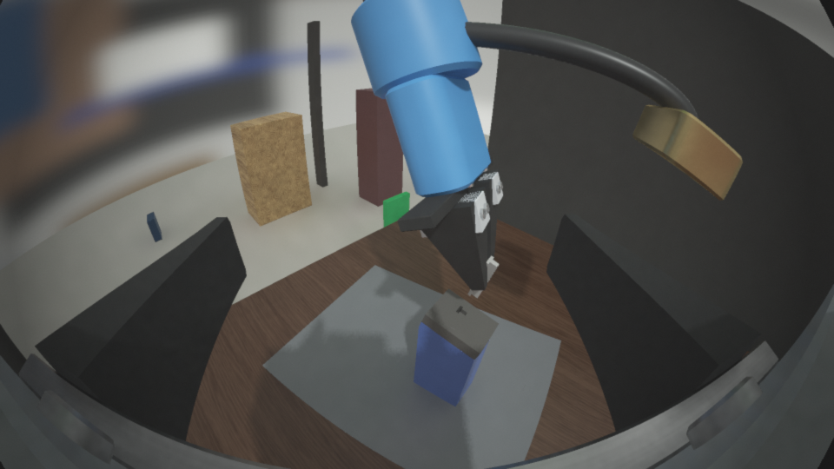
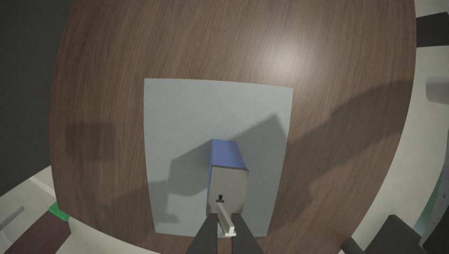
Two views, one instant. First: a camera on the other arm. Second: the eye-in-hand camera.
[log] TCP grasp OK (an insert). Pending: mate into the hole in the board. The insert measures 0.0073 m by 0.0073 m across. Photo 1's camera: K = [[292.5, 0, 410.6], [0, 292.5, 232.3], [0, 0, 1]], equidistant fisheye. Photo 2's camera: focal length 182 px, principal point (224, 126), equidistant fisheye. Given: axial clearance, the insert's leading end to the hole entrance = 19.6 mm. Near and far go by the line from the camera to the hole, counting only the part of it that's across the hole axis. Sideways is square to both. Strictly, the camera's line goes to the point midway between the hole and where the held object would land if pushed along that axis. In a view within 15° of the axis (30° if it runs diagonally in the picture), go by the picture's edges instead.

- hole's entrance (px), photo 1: (462, 311)
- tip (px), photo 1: (474, 294)
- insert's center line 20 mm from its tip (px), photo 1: (483, 279)
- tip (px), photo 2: (218, 206)
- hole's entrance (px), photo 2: (220, 198)
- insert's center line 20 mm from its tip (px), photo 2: (223, 217)
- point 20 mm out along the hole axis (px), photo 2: (222, 207)
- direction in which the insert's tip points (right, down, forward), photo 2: [-0.23, 0.00, 0.97]
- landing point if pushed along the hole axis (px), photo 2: (216, 198)
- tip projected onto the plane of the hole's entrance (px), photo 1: (464, 309)
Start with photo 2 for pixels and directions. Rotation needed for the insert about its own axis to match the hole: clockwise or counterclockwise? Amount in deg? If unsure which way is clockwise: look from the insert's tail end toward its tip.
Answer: Can't tell exactly from this view: probably between 8 degrees clockwise and 21 degrees counterclockwise. A closer look or another angle would help.
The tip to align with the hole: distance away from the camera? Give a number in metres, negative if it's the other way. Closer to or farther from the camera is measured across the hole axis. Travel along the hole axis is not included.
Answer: 0.001
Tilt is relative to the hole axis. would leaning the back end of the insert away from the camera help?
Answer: no
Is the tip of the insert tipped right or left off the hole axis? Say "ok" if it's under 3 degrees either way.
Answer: left
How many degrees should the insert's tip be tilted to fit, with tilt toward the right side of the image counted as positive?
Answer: 8°
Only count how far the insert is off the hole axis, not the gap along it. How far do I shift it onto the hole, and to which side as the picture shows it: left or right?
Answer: 3 mm to the right
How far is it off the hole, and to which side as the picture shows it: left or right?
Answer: 3 mm to the left
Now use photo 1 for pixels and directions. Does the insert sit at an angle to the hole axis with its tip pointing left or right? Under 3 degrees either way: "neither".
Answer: neither
